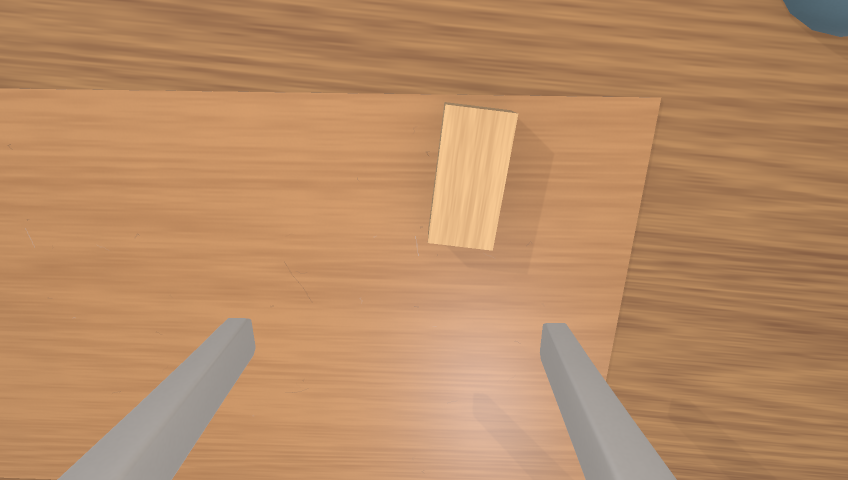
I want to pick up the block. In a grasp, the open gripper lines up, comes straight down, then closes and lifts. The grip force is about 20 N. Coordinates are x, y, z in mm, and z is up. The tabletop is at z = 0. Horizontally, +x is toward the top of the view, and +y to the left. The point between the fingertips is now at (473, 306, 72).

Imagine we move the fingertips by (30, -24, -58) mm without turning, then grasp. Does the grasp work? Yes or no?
Yes

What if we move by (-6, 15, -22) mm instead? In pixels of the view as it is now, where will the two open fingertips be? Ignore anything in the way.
(237, 311) and (476, 314)

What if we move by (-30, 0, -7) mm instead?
(275, 402) and (526, 407)

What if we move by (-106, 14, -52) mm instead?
(299, 462) and (465, 466)

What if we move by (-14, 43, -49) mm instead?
(200, 293) and (399, 296)

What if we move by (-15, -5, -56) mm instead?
(324, 288) and (517, 291)

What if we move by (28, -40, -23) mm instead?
(401, 214) and (666, 217)

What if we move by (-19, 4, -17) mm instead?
(270, 353) and (510, 357)
